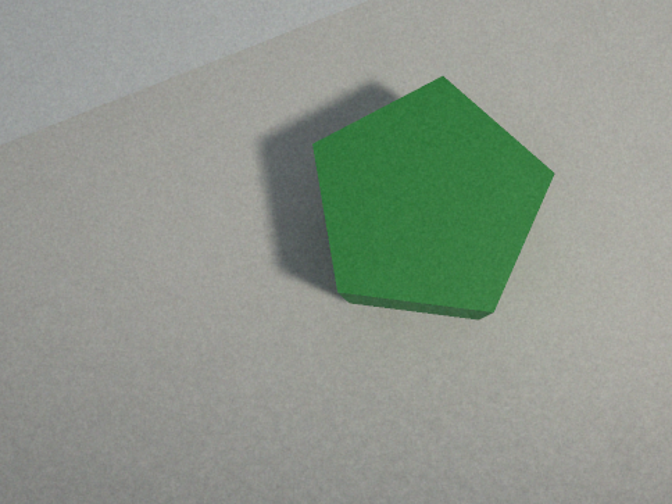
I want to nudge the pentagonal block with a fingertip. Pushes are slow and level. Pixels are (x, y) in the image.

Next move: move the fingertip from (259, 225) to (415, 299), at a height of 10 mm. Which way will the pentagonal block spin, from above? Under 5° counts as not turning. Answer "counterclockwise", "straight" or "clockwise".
counterclockwise

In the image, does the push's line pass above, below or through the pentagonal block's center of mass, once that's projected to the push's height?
Below it

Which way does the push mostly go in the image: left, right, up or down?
right
